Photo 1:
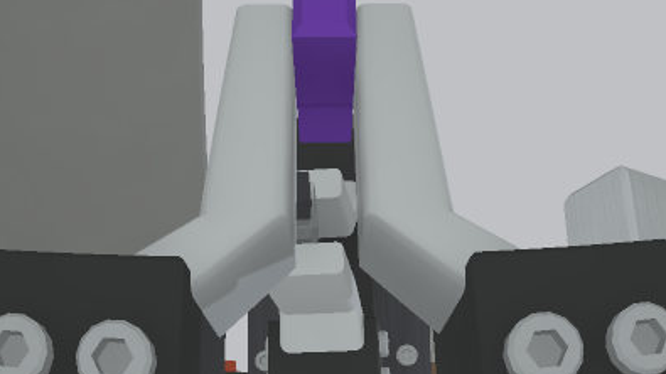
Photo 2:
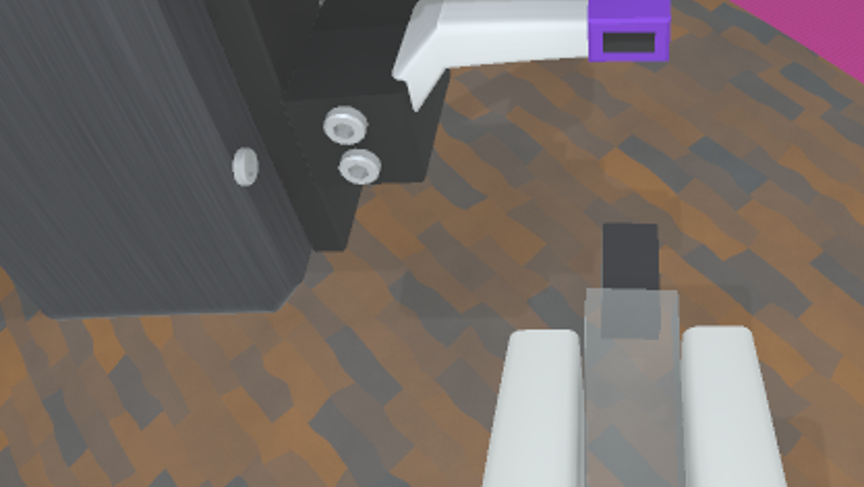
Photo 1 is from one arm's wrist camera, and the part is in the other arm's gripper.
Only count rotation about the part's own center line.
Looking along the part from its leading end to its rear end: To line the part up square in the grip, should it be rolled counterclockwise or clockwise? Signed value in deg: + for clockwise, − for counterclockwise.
5
